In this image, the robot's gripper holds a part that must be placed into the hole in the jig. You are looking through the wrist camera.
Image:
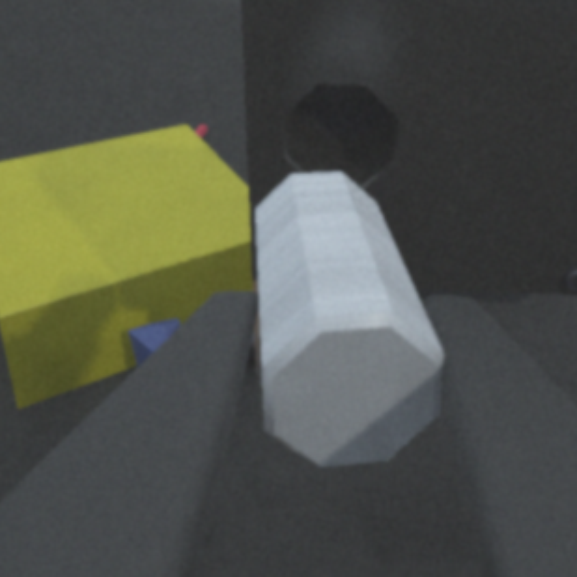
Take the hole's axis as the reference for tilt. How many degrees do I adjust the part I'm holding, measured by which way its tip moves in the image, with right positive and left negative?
10°
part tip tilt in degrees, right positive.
-10
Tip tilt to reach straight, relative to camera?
6° toward the camera.
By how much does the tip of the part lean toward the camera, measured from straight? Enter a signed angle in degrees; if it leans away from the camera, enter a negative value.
-6°
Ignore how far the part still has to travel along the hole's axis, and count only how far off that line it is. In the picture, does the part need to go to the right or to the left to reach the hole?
It needs to go to the right.
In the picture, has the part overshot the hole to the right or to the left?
It has overshot to the left.
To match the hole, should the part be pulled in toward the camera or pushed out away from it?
Pulled in
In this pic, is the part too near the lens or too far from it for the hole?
Too far
